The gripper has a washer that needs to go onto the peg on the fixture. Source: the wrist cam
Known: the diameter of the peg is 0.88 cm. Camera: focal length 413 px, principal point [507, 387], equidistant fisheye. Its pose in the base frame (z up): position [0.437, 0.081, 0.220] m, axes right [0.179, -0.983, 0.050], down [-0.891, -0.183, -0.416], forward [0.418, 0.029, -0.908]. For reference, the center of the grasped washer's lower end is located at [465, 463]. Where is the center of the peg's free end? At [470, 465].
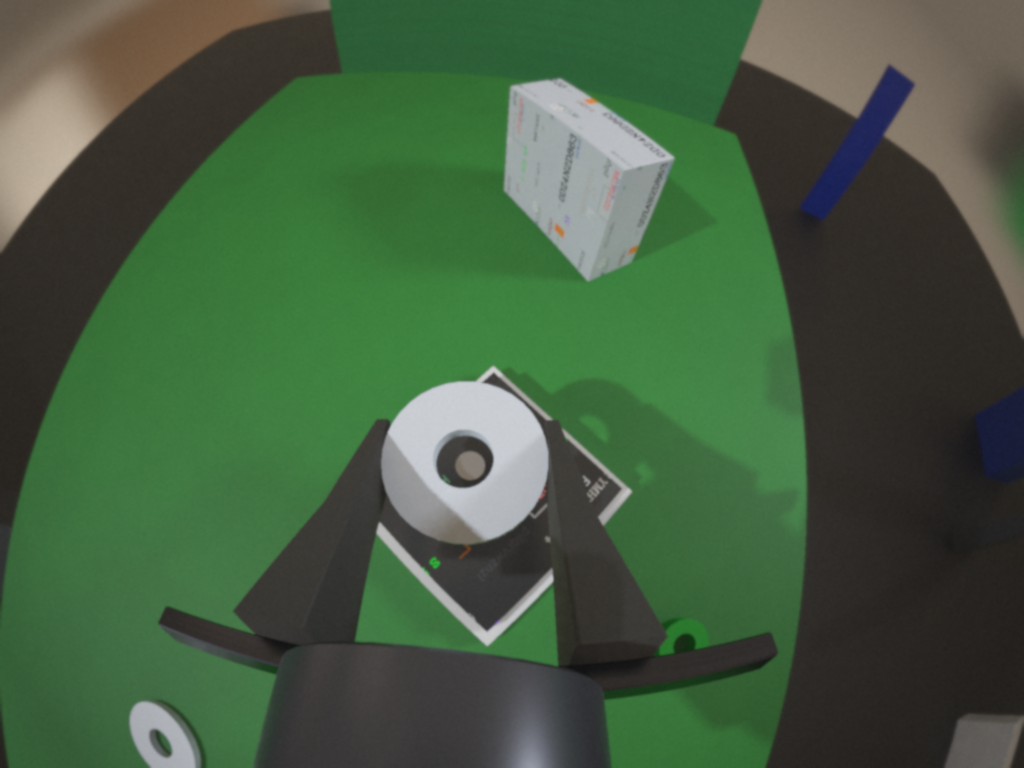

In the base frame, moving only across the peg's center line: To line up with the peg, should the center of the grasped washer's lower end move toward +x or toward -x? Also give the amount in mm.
0 mm
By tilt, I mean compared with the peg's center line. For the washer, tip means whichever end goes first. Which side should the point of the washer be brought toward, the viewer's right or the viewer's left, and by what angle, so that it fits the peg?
The viewer's left, 2.9°
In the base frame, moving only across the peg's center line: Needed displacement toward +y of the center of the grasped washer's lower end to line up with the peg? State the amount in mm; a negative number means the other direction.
-1
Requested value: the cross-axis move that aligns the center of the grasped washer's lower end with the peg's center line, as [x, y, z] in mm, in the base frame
[0.2, -1.3, 0.0]
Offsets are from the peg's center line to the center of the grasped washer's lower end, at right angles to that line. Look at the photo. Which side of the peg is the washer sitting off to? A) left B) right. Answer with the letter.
A
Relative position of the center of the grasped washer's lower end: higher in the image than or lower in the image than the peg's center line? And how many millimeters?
0 mm
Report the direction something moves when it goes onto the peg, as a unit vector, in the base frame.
[0.00, 0.00, -1.00]
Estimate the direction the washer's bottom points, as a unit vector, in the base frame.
[0.00, -0.05, -1.00]
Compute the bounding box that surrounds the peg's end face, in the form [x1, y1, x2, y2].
[455, 451, 484, 479]
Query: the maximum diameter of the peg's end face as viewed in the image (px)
29 px
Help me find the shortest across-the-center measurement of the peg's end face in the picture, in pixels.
28 px
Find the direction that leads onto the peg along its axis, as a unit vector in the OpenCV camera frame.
[-0.05, 0.42, 0.91]
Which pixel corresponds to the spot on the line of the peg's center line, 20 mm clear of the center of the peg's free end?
[467, 446]
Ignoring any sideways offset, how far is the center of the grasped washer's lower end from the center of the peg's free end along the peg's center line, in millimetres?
Can't tell exactly from nearly end-on: roughly 0 to 8 mm. A side view would settle it.
